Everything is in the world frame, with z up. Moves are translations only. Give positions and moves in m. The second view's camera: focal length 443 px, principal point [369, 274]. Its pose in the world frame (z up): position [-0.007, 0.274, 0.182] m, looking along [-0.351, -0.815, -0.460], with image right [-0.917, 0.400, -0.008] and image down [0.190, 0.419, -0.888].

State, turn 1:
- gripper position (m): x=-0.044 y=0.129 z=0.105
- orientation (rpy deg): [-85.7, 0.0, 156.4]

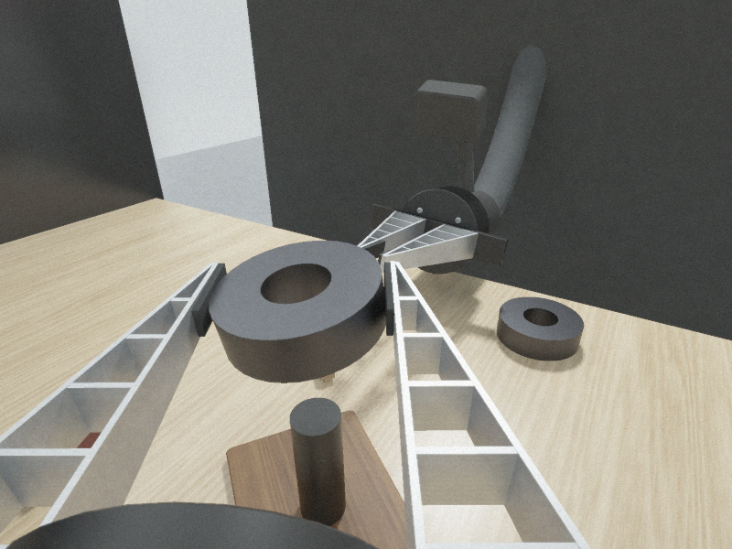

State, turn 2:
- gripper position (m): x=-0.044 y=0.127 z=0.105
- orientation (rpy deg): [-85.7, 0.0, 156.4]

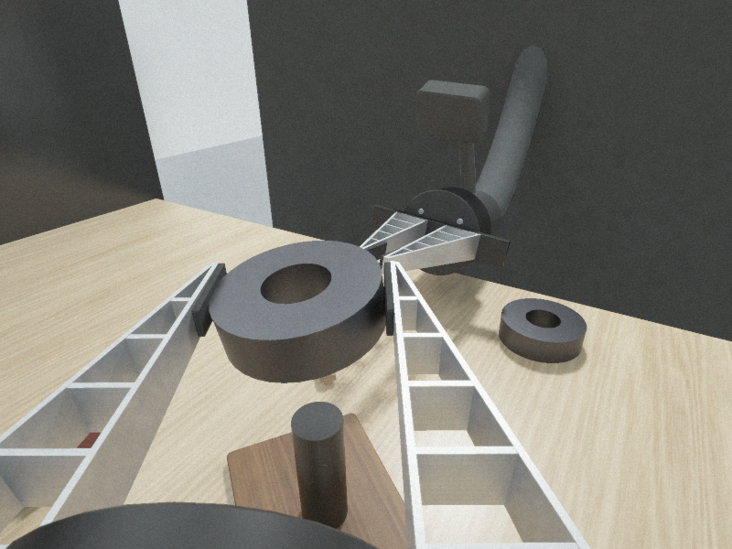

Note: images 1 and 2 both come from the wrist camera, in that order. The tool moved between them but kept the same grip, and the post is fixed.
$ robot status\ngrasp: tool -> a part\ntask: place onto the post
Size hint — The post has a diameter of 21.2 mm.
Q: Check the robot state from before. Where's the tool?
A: x=-0.044 y=0.127 z=0.105
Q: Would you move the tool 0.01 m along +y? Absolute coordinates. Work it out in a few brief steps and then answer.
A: Now at x=-0.044 y=0.127 z=0.105
Move by x=0.000 y=0.010 z=0.000
x: -0.044 + 0.000 = -0.044
y: 0.127 + 0.010 = 0.137
z: 0.105 + 0.000 = 0.105
So: x=-0.044 y=0.137 z=0.105
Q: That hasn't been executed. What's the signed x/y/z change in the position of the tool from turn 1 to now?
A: x=0.000 y=-0.002 z=0.000
